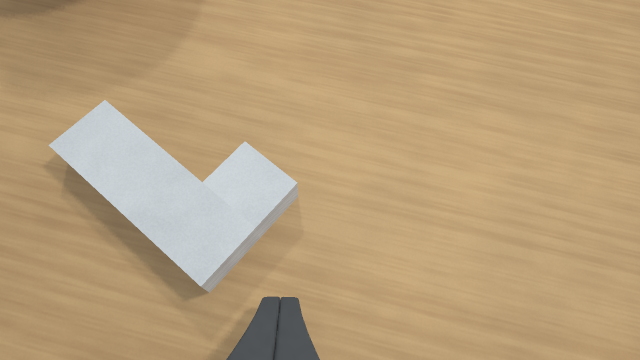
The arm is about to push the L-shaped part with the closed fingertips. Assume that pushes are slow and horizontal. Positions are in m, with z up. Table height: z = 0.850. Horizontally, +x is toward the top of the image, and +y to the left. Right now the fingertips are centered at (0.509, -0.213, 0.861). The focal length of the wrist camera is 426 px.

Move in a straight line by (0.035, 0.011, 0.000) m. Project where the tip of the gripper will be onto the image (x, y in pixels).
(256, 210)

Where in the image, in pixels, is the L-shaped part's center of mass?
(176, 191)

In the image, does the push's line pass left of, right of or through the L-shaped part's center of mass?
Right of it

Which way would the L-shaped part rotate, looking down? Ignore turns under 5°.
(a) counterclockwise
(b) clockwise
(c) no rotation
a

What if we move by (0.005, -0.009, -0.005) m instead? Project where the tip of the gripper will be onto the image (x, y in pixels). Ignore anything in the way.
(304, 289)
